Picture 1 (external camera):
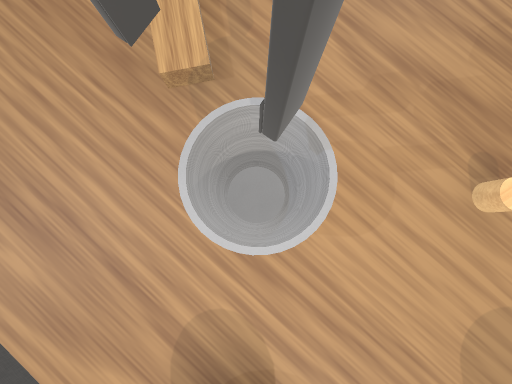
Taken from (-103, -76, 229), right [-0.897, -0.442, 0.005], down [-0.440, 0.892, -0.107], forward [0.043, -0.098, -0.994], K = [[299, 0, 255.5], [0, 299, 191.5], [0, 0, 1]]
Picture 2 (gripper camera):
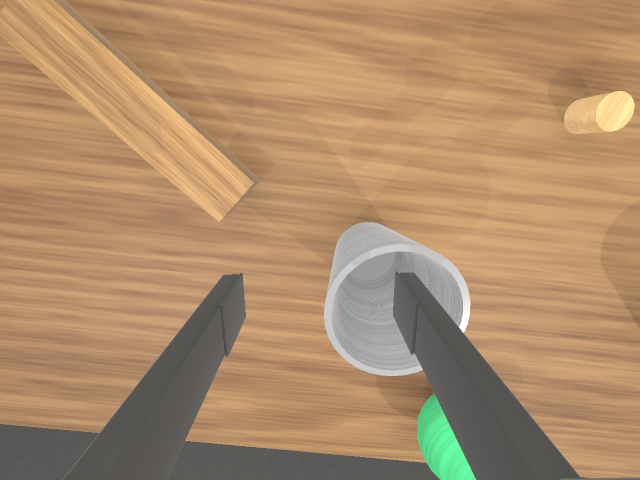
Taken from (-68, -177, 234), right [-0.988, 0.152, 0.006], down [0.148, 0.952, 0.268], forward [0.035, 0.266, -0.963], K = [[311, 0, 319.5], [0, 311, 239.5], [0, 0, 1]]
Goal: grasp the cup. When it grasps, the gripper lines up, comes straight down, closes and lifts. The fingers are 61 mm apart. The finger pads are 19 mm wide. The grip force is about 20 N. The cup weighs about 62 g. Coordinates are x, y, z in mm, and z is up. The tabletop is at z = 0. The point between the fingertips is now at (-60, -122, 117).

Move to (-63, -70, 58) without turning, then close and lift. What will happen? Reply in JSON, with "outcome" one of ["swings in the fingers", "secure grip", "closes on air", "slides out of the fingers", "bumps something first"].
{"outcome": "bumps something first"}

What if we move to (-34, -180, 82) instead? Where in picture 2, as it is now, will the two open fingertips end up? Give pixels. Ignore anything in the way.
(180, 157) and (310, 156)

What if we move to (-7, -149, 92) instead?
(133, 236) and (263, 235)

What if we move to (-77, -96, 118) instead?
(295, 344) and (437, 343)

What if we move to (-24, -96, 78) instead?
(207, 316) and (317, 315)

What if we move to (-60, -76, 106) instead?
(270, 371) and (396, 370)

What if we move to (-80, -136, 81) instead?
(292, 233) and (413, 232)

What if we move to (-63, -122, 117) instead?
(252, 294) and (401, 292)

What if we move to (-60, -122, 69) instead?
(264, 257) and (373, 256)
